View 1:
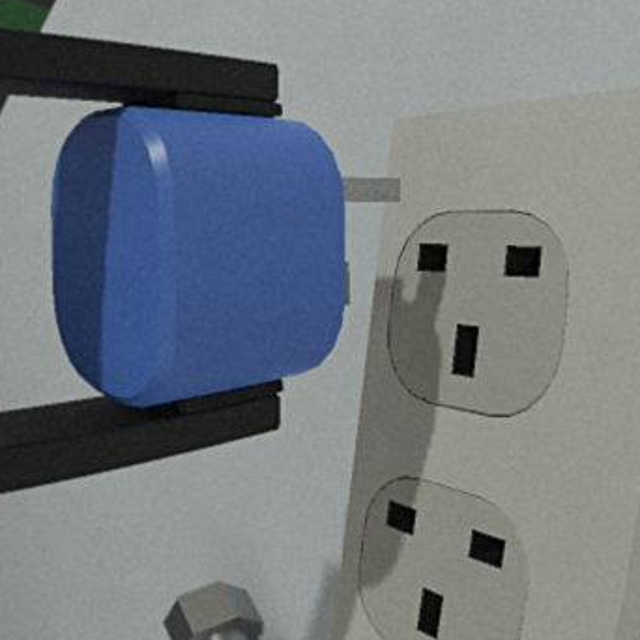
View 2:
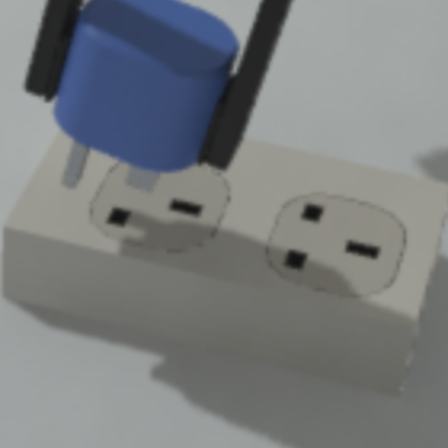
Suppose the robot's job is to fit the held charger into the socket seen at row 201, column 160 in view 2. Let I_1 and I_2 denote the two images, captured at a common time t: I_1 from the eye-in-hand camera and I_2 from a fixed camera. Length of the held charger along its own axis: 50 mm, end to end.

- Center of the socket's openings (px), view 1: (469, 310)
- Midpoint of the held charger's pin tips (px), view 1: (343, 241)
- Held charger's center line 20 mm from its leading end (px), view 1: (259, 247)
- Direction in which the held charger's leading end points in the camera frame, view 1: [0.68, 0.00, 0.73]
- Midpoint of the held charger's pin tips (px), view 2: (114, 175)
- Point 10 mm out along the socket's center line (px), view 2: (163, 174)
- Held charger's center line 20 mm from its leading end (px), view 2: (132, 118)
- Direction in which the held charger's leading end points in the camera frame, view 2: [-0.25, 0.80, 0.55]
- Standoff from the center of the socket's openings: 18.7 mm
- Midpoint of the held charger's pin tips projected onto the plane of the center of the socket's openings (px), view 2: (111, 227)
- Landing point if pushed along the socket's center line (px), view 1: (414, 254)
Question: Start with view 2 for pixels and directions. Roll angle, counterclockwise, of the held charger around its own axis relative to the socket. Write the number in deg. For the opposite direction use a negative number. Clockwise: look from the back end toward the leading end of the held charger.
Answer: -1.0
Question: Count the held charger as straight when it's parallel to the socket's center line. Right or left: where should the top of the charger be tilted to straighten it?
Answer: left
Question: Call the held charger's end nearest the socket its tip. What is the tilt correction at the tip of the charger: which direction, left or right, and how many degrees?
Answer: Right, 11.5°
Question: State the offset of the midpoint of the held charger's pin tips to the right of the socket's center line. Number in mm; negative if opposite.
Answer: -13.7
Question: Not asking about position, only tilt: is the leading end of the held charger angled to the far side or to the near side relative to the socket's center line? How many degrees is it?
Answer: 3.0 degrees to the near side
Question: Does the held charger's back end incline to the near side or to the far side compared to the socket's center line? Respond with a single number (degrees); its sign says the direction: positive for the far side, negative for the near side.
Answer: 3.0
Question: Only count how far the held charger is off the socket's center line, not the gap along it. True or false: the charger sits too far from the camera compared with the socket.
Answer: False
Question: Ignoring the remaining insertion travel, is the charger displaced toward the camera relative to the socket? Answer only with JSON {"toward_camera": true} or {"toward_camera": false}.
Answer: {"toward_camera": true}
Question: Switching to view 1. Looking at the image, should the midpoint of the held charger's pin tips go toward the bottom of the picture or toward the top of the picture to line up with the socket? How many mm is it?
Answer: 9.1 mm down
